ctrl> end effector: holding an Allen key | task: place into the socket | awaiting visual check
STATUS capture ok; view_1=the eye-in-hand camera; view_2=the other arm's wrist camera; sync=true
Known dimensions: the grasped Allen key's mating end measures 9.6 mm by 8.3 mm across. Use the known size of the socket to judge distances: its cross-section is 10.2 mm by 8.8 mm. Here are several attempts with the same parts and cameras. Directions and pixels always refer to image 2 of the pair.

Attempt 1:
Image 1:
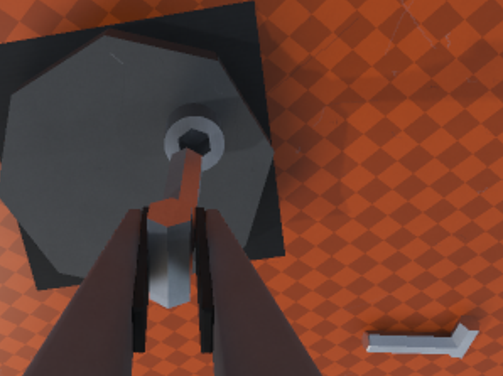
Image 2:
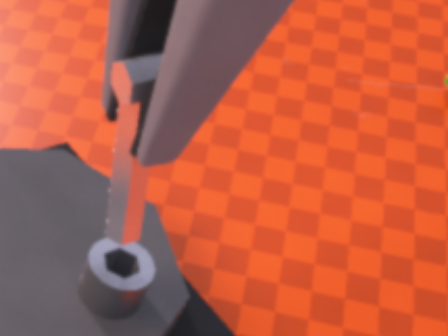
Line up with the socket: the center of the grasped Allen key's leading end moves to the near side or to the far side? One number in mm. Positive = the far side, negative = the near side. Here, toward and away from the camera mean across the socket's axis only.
-0.7
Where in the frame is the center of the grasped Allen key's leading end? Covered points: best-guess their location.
(122, 233)
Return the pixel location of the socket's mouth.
(122, 262)

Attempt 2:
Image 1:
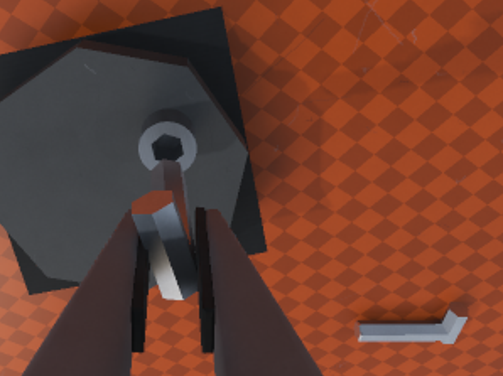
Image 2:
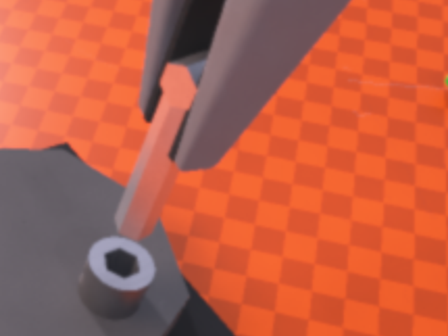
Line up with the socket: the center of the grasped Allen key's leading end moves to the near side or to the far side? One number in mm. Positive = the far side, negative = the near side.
1.2
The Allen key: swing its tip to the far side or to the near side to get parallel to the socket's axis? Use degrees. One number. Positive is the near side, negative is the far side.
3
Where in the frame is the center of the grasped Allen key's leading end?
(132, 227)
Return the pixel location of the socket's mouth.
(122, 262)

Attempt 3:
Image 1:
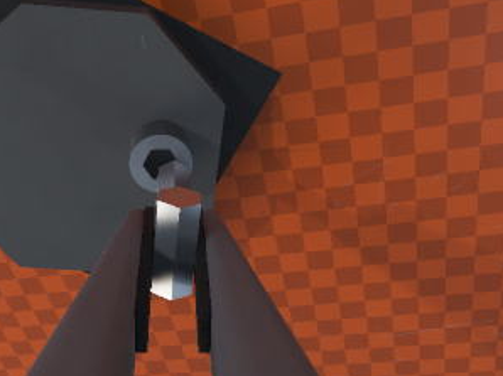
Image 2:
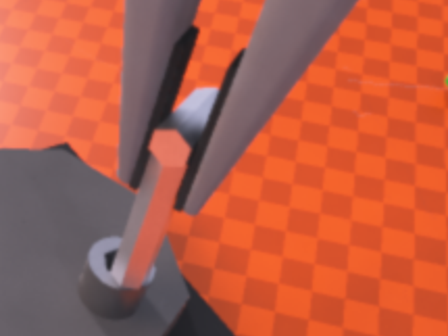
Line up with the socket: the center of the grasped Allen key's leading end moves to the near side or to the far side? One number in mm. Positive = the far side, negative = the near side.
3.6
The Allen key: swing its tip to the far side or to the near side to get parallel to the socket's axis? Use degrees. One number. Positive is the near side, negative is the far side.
0
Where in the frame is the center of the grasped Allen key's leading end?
(129, 276)
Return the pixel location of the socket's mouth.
(122, 262)

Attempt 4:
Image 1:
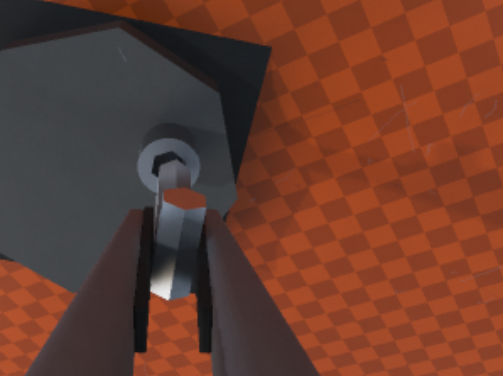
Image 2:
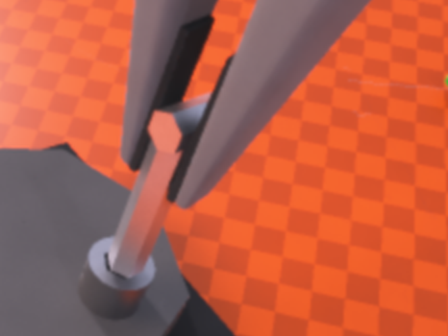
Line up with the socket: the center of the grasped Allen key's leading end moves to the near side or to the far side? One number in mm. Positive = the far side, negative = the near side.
1.8
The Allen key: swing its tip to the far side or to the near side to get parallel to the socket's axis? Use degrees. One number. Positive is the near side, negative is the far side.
0
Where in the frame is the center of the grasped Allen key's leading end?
(124, 264)
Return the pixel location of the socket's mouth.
(122, 262)
